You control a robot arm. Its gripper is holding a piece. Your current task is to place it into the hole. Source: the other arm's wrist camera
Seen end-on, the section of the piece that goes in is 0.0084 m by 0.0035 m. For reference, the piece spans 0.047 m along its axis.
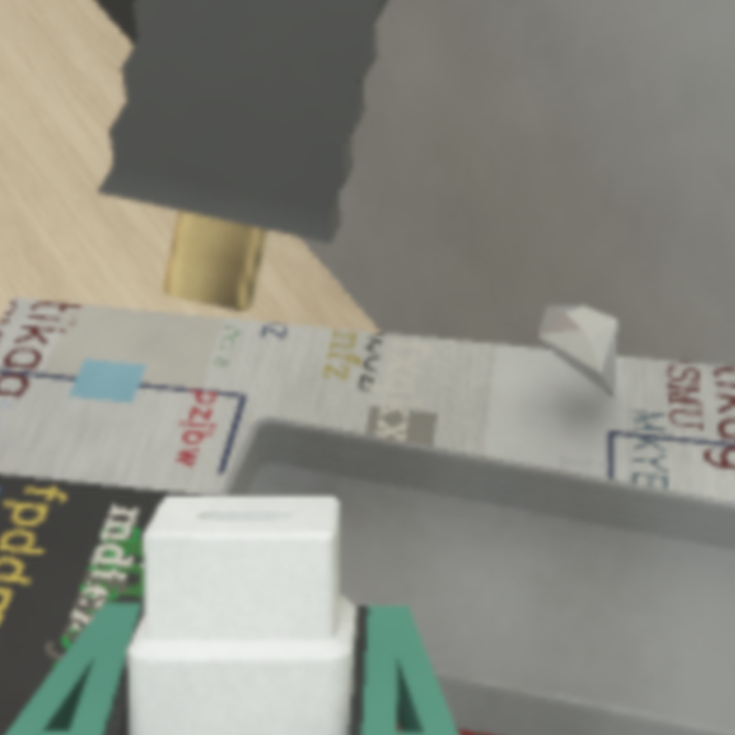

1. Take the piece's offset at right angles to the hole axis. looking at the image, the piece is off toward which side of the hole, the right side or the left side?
the left side
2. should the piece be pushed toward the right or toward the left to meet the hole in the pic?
toward the right
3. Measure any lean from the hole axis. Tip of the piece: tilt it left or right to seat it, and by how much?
Right by 12°
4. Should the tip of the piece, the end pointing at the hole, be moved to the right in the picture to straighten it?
Yes
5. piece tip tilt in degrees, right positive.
-12
